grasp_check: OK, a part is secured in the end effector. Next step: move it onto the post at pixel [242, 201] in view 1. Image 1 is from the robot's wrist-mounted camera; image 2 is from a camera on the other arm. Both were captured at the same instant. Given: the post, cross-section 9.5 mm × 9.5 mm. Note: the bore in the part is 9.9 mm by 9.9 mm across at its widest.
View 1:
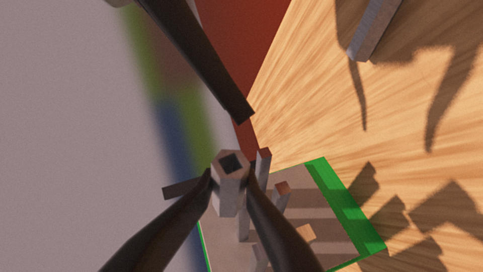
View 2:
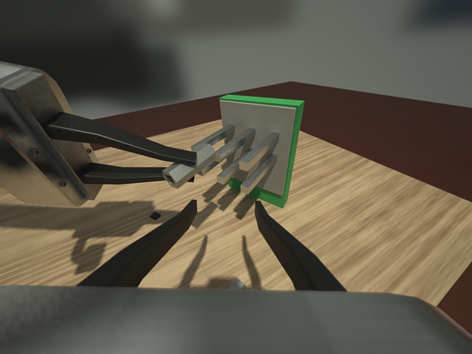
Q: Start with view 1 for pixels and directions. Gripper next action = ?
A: Tilt the part's back end 4° to the left, pivoting on its leading end. Twist it 11° clockwise, as seen from its back end. Move the part 10 mm to the right and 5 mm away from the viewer. Then guide it straight on.
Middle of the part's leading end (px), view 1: [227, 204]
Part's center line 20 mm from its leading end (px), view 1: [228, 190]
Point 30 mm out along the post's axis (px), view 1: [243, 179]
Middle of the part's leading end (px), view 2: [209, 150]
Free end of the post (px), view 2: [216, 157]
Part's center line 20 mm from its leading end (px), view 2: [194, 161]
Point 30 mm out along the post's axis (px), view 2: [196, 172]
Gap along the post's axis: 7 mm
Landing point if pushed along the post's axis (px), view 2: [213, 147]
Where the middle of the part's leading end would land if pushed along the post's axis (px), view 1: [227, 209]
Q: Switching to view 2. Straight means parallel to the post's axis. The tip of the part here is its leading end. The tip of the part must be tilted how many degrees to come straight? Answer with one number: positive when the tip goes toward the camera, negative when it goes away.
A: -3°
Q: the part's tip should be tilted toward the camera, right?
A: no
